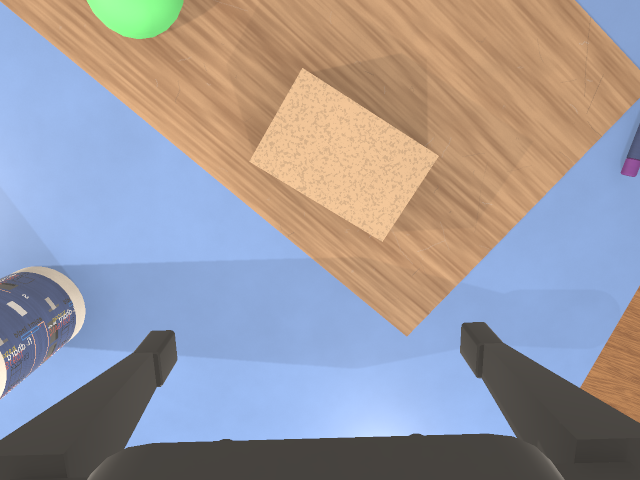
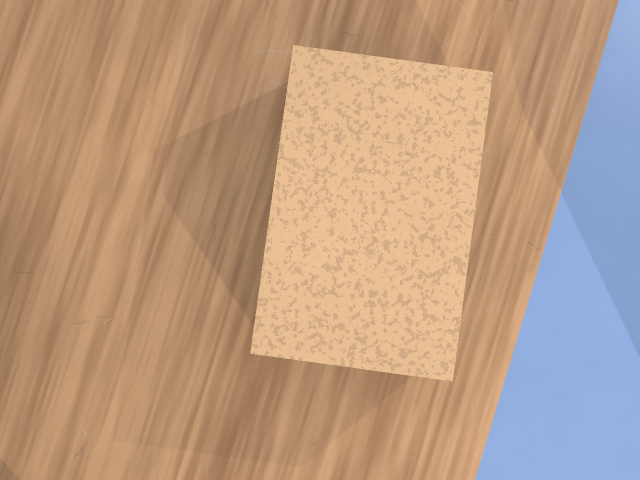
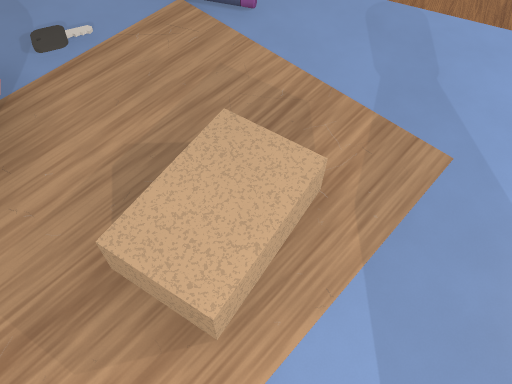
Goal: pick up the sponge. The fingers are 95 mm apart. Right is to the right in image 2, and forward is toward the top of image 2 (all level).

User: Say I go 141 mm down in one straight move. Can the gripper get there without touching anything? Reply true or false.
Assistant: true
